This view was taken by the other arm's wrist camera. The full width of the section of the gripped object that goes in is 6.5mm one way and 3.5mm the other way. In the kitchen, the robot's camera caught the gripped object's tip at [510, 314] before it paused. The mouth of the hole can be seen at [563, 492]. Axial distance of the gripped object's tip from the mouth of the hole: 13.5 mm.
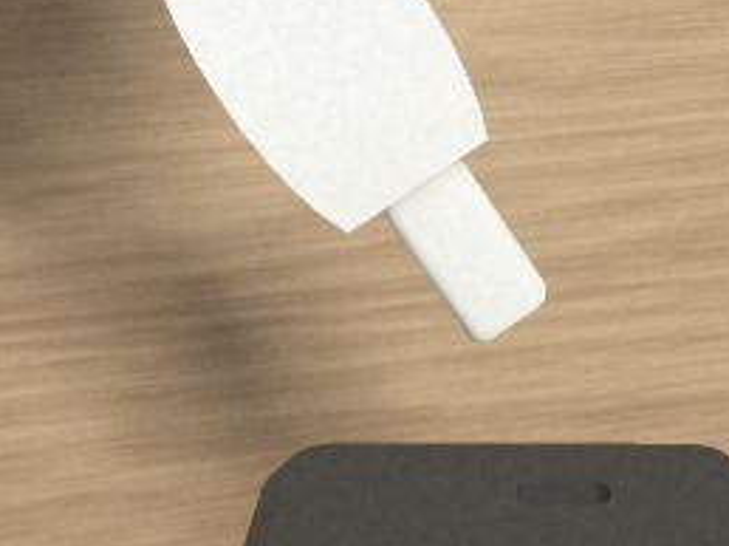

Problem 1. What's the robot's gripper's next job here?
Tilt the gripped object's tail end 31.7° right and 8.8° to the far side, pivoting on its tip. Twist it 9.0° clockwise, as seen from its tail end. Shift the gripped object 3.8 mm right. Then slide it straight in.
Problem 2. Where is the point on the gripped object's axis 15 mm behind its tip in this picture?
[395, 146]
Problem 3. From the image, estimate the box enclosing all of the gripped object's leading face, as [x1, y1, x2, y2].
[475, 288, 545, 341]
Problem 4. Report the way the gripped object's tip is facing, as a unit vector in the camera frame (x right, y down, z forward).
[0.53, 0.82, 0.22]
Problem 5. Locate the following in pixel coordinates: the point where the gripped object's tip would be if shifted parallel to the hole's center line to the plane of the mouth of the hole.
[509, 493]
